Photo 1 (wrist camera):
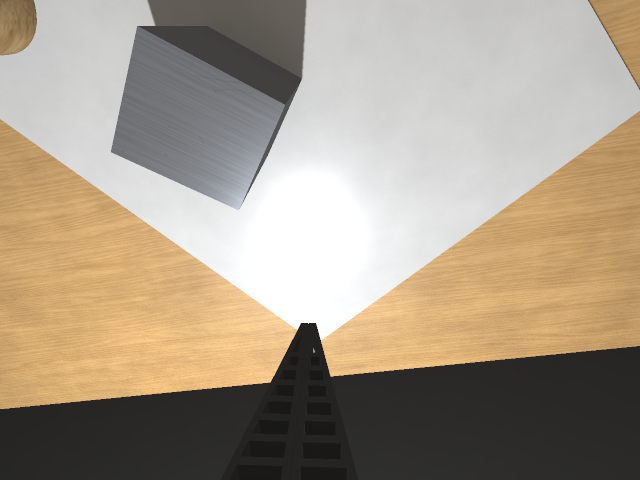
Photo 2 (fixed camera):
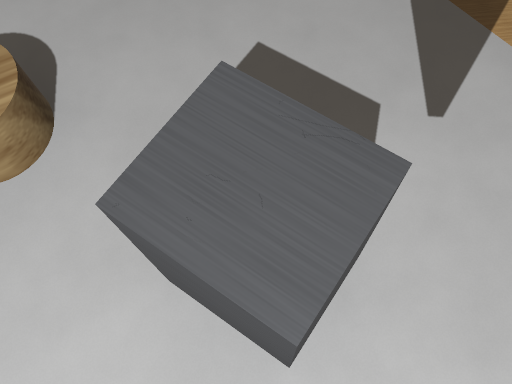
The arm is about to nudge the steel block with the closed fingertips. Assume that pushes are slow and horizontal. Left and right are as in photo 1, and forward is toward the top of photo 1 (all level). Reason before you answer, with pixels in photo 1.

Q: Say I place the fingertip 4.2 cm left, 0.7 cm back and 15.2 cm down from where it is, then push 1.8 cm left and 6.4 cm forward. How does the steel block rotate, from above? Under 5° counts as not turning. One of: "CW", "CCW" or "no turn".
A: Center of mass: [221, 109]
Path: [266, 192] to [233, 103]
Looking along the push, its line passes 0.1 cm right of the center of mass.
The fingertip meets that side 42° from head-on, so it slides along it, and the force ends up right of the center of mass.
That turns it counterclockwise.
Answer: CCW
